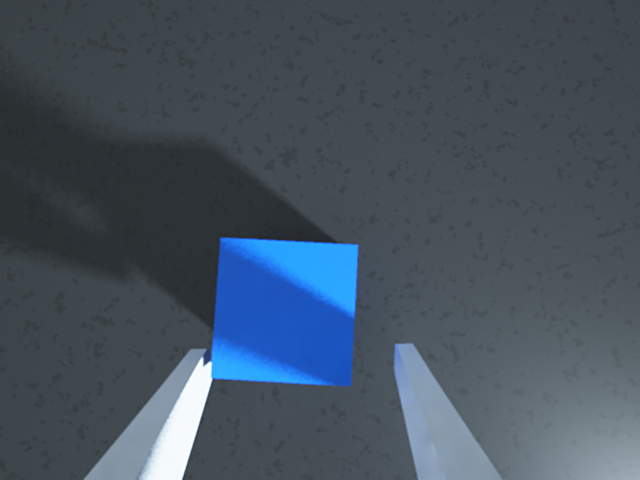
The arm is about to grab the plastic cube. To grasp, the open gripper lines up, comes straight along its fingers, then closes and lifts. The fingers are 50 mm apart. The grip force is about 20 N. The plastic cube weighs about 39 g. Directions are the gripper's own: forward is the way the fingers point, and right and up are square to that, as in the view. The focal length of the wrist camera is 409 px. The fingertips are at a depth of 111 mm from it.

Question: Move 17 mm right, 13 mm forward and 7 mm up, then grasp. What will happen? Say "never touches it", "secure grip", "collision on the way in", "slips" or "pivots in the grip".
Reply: collision on the way in

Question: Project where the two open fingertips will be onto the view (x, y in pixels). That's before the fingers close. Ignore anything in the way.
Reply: [277, 311] and [447, 307]

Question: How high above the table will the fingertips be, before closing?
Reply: 17 mm

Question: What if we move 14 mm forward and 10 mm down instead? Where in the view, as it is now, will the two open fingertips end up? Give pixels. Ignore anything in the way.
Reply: [224, 360] and [385, 356]

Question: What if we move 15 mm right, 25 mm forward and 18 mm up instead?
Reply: [271, 261] and [431, 257]
